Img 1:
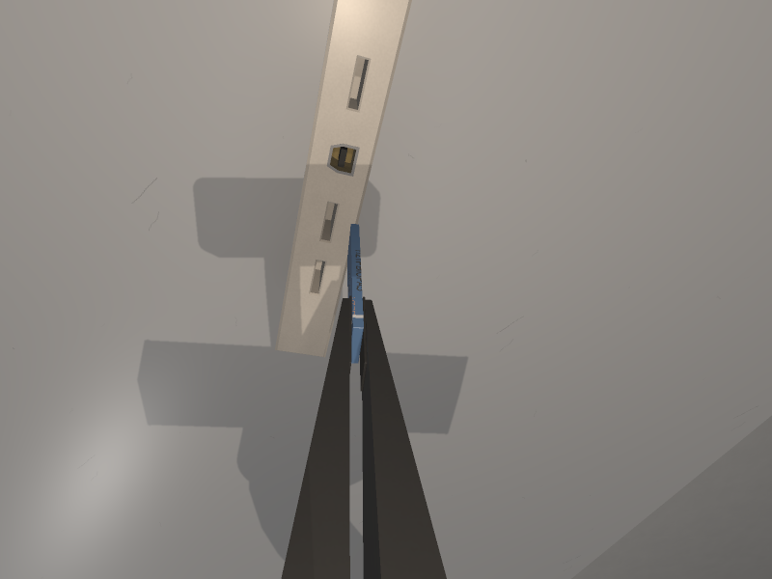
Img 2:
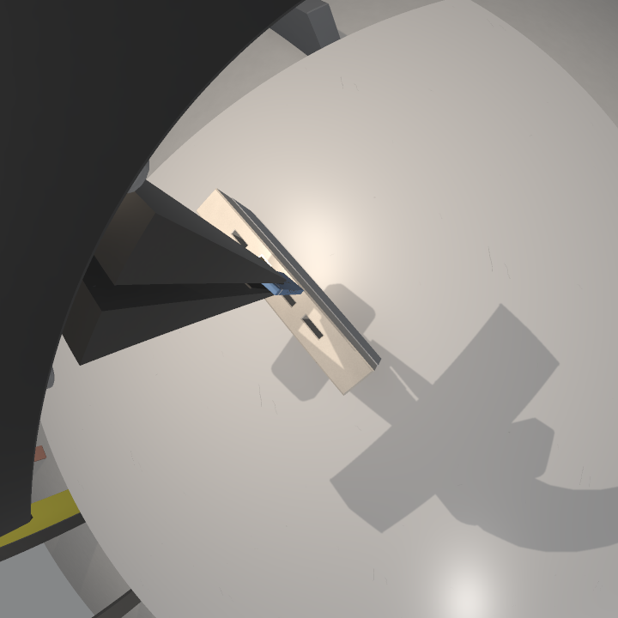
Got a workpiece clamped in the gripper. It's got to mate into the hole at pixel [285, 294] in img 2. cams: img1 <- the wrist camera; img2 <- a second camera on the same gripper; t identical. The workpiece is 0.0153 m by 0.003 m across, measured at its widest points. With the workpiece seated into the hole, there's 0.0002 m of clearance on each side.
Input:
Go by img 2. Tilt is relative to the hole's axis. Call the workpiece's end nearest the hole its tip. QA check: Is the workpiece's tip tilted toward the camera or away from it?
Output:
The tip is tilted 9° away from the camera.
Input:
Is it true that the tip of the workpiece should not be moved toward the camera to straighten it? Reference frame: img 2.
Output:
No
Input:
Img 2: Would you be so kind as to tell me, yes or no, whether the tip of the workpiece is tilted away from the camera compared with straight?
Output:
Yes
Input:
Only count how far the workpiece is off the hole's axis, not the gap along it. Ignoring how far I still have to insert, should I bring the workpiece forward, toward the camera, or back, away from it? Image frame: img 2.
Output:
I should bring it back.
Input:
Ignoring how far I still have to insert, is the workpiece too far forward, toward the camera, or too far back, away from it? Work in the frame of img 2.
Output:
It's too far forward.
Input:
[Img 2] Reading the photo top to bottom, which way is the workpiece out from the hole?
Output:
Toward the top
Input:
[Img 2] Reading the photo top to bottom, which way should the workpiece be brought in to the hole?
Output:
Toward the bottom
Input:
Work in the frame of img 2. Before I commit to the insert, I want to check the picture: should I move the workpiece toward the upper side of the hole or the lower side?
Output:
Move it toward the lower side in the picture.
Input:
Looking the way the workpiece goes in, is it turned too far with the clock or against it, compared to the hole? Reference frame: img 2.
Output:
Against it
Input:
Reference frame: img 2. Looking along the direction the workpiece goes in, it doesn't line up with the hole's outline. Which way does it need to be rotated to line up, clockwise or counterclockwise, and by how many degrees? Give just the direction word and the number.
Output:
clockwise 7
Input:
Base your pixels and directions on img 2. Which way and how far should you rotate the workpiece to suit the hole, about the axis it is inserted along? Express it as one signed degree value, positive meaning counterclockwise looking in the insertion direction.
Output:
-7°
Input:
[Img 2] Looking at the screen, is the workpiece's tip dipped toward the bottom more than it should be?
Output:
No
